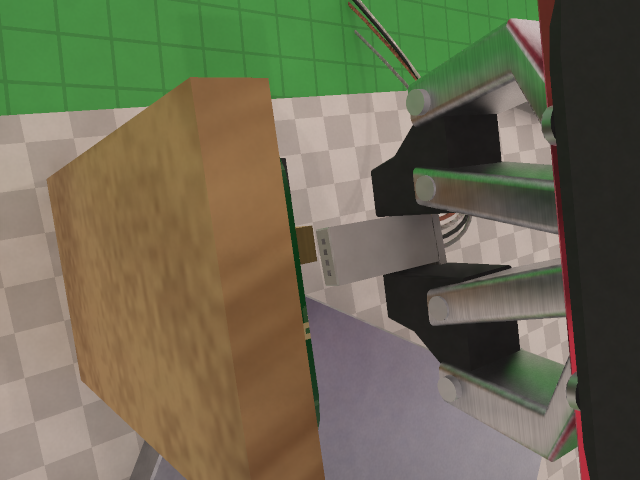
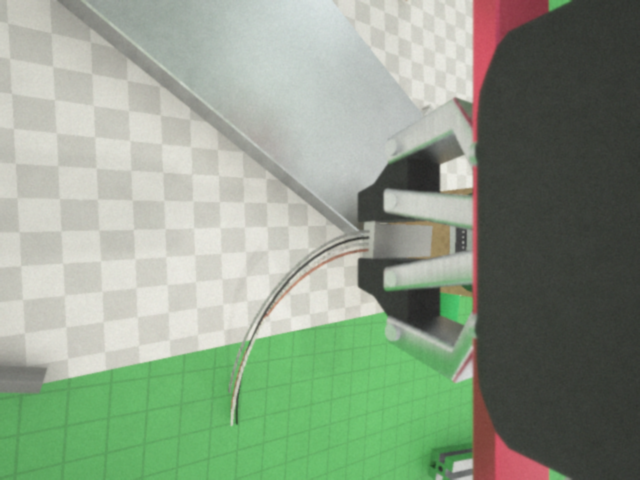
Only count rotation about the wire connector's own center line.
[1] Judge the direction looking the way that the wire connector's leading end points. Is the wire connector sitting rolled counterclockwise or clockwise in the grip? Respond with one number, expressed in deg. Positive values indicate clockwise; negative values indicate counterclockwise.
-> +5.1

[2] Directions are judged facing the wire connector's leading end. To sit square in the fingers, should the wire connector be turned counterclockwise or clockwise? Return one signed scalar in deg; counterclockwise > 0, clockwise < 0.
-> -5.1

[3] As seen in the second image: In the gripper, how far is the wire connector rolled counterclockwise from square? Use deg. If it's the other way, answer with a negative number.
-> -5.1

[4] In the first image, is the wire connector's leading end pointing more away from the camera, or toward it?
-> Toward
